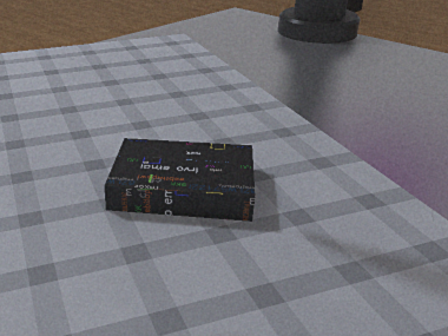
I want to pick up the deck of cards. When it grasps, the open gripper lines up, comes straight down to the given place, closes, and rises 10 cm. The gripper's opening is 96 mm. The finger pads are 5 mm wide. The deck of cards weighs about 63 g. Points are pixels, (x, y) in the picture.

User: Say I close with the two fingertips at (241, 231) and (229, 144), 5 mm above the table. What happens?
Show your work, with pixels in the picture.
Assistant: Way in: clear.
The fingers overlap it by 11 mm from their tips.
Width at the pads: 58 mm
Once gripped, the pads press on it head-on.
Weight: about 63 g
Center of mass: (182, 176), 31 mm horizontally from the middle of where it's gripped
The pads can hold that.
Answer: It's held firmly, and lifts cleanly.
